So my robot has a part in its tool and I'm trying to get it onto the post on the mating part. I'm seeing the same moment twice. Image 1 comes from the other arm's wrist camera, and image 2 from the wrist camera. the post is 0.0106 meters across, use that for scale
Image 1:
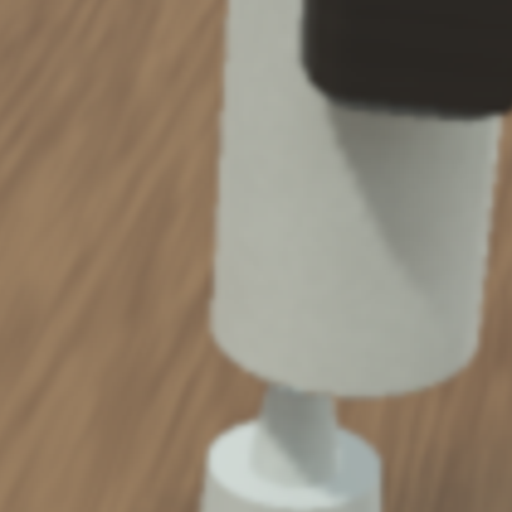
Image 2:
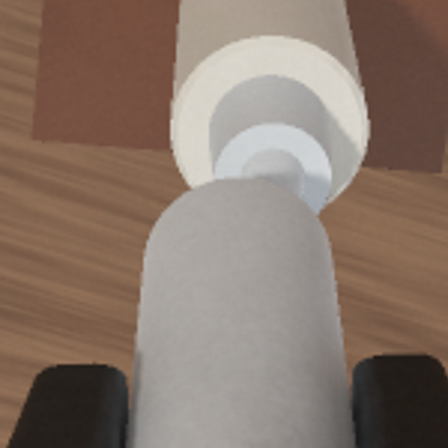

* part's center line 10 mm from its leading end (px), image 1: (357, 164)
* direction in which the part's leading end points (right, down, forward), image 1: [-0.05, 0.86, 0.50]
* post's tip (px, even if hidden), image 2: (275, 213)
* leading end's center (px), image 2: (238, 263)
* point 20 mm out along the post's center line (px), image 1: (323, 41)
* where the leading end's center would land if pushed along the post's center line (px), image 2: (237, 232)
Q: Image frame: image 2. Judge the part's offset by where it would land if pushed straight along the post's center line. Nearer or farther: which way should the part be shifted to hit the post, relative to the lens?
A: Nearer
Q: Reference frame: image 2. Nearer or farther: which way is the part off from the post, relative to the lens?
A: Farther
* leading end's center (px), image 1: (344, 334)
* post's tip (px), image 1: (300, 379)
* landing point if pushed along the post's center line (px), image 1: (338, 405)
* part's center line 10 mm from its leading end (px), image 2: (239, 344)
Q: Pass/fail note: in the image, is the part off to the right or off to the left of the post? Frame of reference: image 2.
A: Off to the left
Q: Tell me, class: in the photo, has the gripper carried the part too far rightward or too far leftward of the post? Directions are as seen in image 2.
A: It has carried it too far leftward.
